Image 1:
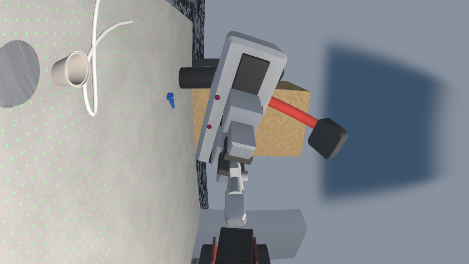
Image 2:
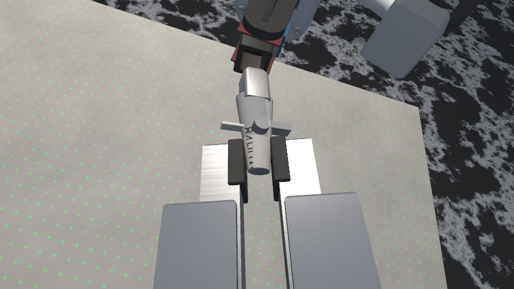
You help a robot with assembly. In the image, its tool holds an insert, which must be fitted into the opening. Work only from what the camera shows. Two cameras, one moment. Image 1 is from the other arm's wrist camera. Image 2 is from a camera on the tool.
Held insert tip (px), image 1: [235, 223]
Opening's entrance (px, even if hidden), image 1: [236, 236]
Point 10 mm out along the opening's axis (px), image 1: [238, 221]
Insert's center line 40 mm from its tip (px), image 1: [235, 170]
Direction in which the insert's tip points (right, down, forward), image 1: [0.00, 0.60, -0.80]
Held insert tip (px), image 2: [253, 74]
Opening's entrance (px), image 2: [252, 62]
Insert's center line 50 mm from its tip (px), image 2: [258, 164]
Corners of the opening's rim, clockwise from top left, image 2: [243, 48], [267, 55], [260, 75], [237, 69]
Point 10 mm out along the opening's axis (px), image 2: [250, 74]
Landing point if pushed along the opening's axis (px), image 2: [254, 65]
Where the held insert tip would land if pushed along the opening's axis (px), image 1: [234, 234]
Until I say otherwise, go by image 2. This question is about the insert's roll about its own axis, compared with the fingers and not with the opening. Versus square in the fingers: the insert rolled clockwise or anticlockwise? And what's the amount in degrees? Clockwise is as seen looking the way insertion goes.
Clockwise, 20°
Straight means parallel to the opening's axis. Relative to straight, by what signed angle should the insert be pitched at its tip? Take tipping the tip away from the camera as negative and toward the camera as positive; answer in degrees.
-6°
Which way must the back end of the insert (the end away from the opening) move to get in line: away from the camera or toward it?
Toward it
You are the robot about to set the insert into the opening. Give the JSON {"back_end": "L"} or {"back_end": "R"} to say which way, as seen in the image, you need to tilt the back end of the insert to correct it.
{"back_end": "L"}
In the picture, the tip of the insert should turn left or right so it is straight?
right
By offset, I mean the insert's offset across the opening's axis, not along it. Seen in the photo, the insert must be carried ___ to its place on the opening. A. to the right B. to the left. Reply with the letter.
B
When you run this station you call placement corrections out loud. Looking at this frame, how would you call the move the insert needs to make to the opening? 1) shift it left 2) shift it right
1
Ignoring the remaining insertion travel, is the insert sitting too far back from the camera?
Yes.
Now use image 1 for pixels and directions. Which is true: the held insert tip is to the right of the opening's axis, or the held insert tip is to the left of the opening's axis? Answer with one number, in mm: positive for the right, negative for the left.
-1
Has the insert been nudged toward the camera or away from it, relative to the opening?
Toward it
